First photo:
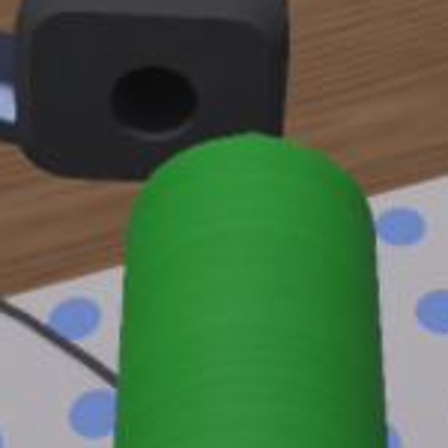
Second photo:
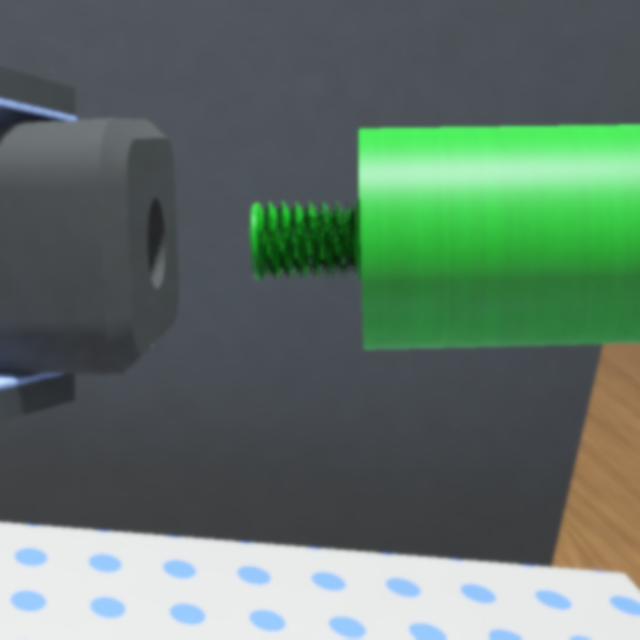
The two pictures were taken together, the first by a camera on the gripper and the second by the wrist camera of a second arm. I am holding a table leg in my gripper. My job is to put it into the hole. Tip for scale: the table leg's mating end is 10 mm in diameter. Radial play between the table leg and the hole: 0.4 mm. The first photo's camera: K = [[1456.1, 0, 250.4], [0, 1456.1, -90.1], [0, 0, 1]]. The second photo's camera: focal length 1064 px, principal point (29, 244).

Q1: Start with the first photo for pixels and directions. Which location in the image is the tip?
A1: (250, 166)
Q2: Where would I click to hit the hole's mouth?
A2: (153, 103)
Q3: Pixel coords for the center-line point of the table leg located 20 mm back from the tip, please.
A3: (250, 283)
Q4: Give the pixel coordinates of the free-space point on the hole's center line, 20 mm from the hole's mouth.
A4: (142, 207)
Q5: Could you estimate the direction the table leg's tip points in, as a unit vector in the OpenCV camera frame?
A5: [0.00, -0.44, 0.90]
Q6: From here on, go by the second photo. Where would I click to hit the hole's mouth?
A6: (156, 243)
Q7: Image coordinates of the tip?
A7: (254, 241)
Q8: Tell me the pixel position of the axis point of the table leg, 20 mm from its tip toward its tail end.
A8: (423, 238)
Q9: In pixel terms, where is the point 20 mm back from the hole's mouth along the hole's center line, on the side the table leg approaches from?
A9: (332, 239)
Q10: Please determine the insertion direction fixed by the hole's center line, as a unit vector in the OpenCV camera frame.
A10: [-0.95, 0.02, 0.31]
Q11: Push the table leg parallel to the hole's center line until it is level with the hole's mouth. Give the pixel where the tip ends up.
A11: (174, 243)
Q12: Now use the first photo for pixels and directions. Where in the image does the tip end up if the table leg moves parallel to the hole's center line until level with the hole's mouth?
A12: (250, 116)
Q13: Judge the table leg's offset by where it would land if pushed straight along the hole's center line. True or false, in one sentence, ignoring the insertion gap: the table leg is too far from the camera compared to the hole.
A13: True, it is too far from the camera.
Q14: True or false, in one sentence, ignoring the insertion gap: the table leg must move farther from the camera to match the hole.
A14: False, it must not move farther from the camera.
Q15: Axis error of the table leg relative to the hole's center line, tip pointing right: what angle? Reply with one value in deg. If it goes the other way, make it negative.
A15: 0
